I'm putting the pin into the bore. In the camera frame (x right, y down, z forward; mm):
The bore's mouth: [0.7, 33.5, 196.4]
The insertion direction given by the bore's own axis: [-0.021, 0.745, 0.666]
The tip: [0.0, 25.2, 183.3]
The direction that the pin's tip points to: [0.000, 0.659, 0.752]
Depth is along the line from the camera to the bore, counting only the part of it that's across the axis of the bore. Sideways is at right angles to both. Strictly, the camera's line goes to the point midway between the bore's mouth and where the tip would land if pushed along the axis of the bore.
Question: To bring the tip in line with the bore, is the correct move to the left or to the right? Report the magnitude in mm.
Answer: 1 mm right

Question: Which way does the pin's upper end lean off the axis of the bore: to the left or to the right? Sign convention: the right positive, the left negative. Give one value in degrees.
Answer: -1.0

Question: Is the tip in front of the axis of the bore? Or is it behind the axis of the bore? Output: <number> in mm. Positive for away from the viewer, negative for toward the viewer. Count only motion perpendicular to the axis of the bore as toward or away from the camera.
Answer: -4

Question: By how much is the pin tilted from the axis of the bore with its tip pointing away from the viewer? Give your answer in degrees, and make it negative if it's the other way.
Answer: 7.0
